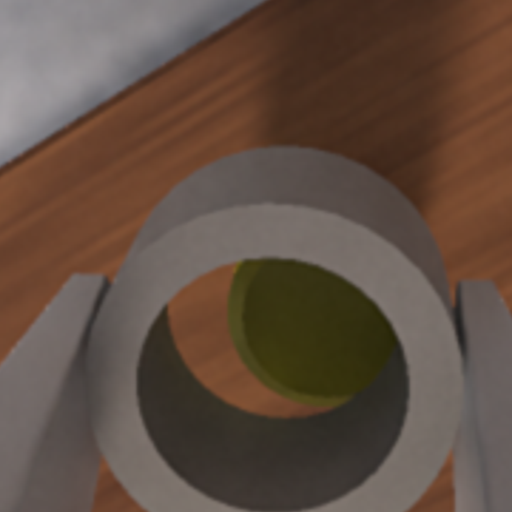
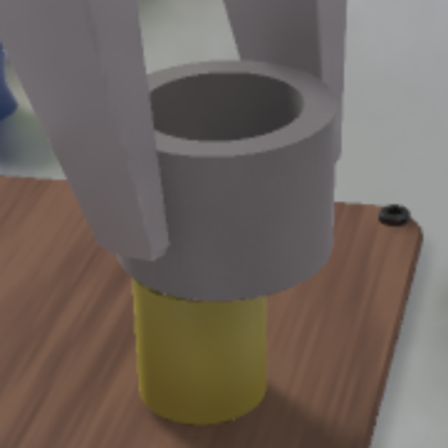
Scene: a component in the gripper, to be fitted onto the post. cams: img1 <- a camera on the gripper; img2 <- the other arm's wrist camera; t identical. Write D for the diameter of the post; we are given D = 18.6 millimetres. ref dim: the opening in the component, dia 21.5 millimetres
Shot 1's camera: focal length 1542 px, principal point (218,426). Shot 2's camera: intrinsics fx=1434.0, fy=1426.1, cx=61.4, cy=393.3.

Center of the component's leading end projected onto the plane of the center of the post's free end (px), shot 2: (223,248)
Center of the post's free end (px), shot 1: (326,318)
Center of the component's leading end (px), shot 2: (223,245)
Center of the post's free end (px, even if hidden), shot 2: (198,256)

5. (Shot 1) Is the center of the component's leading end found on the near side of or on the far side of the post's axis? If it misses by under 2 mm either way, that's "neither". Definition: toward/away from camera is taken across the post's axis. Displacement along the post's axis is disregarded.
neither
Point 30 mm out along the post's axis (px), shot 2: (191,50)
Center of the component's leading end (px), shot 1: (284,308)
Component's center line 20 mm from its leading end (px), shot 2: (220,112)
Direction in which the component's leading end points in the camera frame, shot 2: [0.08, 0.81, 0.58]
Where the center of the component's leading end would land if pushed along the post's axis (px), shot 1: (284,306)
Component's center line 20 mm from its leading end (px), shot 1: (272,384)
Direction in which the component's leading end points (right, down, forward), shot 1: [0.09, -0.38, 0.92]

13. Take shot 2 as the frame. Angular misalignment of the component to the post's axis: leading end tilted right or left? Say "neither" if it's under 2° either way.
neither

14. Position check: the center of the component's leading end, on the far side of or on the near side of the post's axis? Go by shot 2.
Far side

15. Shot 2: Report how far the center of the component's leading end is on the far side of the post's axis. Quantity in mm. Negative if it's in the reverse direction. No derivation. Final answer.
1.9
